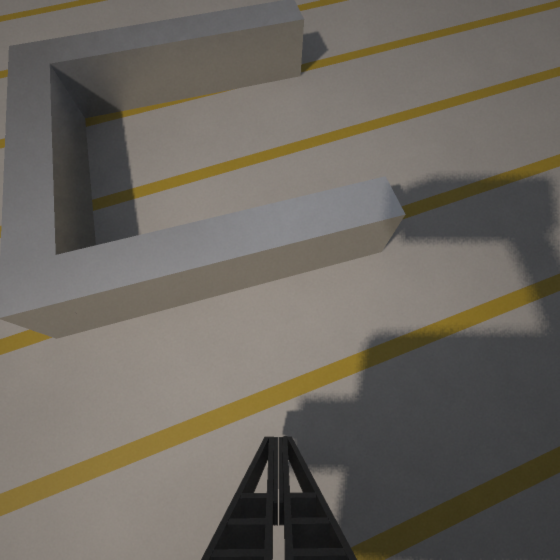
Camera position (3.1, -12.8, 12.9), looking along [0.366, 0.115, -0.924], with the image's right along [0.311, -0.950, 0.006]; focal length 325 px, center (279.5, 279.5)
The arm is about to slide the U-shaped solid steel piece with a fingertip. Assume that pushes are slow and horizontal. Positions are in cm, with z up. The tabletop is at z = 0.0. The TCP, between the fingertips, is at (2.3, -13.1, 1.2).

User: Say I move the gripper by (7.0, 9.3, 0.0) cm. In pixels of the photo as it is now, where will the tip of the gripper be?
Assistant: (125, 200)

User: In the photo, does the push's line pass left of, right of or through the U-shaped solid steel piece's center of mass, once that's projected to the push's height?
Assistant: Left of it

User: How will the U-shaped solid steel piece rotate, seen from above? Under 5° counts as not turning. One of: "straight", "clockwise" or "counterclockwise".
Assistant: clockwise
